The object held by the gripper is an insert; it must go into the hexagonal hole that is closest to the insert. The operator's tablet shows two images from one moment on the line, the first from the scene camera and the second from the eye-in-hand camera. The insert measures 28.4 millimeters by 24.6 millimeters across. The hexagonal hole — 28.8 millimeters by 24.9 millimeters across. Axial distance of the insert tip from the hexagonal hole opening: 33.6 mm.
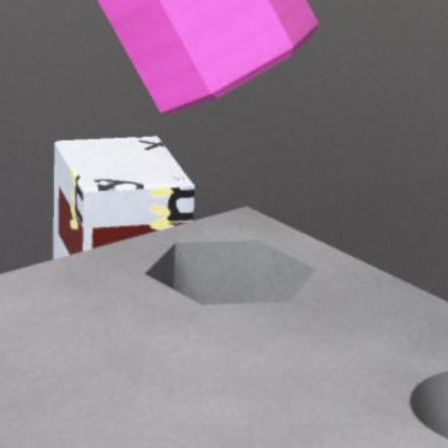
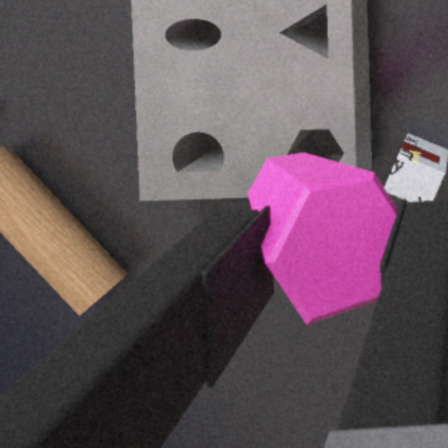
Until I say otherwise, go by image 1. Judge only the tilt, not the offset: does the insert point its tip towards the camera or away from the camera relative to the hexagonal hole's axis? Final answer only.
Towards
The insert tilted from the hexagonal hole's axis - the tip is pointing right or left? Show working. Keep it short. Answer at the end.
Tip at (243, 74)
10 mm back along its center line: (212, 17)
If it were straight, that would be at (247, 11)
The difference has a component of 34.5 px left
At about 6.5 px/mm, that's 34.5 / 6.5 = 5.3 mm
Its rear end leans asin(5.3 / 10) = 32° that way, so its tip points right
Answer: Right
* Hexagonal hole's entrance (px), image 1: (231, 271)
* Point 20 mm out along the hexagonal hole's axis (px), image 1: (238, 156)
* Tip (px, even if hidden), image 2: (285, 185)
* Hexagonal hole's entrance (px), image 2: (315, 153)
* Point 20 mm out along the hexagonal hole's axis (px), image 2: (299, 171)
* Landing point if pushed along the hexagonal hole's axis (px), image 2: (315, 153)
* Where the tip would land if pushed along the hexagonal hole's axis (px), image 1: (231, 271)
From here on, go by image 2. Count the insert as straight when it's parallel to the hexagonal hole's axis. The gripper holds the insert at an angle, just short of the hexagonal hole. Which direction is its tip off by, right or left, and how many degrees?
Left, 28 degrees
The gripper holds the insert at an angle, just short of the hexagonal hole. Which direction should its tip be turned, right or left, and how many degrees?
Right, 28 degrees
